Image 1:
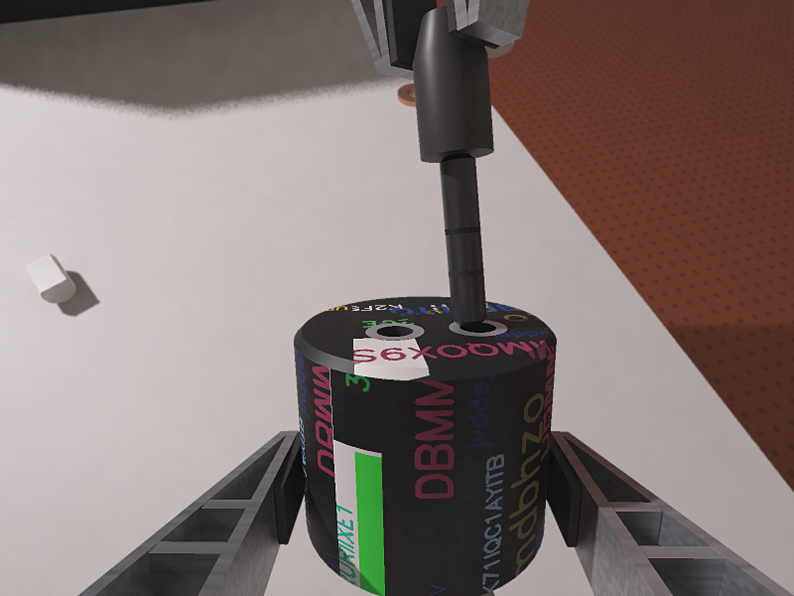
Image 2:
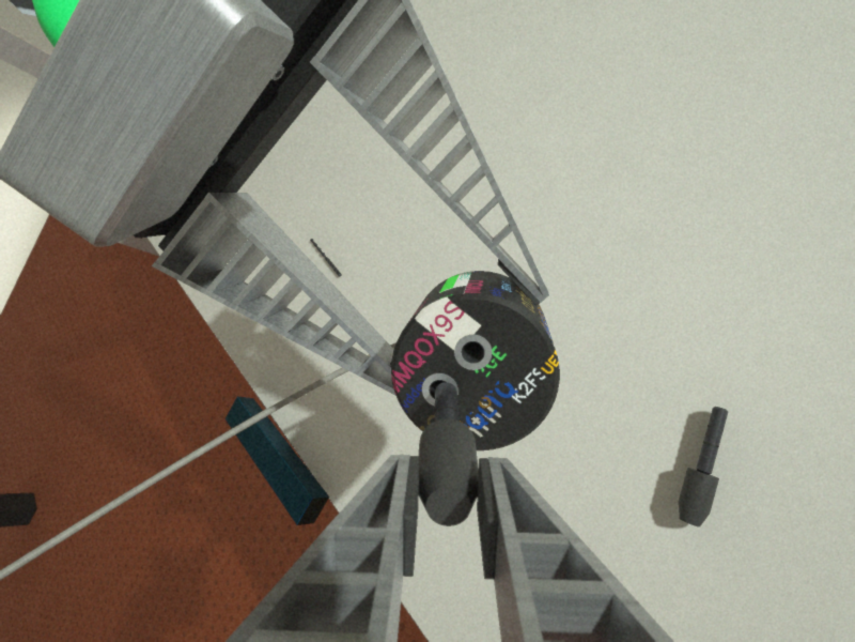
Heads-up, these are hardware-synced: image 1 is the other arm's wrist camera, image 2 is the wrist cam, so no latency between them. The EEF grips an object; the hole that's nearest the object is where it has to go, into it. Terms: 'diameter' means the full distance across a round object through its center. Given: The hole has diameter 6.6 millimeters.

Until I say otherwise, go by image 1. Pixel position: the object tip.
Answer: (469, 323)
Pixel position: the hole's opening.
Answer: (477, 327)
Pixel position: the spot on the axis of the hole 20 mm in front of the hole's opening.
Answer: (480, 215)
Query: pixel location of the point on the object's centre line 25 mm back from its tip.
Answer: (459, 185)
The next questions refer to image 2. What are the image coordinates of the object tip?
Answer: (446, 391)
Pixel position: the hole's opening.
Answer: (440, 390)
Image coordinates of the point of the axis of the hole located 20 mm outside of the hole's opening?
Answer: (430, 422)
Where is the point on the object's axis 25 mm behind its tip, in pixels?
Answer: (447, 433)
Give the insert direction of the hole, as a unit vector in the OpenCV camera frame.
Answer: [0.15, -0.26, 0.95]
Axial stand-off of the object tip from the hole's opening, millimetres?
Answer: 0.4 mm
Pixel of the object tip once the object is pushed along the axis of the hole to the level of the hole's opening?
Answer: (446, 390)
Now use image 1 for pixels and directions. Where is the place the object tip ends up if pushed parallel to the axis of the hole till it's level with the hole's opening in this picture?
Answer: (469, 325)
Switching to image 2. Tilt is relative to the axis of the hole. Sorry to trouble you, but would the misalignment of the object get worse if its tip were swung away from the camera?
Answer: Yes
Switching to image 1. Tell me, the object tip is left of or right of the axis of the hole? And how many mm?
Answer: 1.4 mm left
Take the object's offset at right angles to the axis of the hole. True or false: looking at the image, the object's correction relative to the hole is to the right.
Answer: True
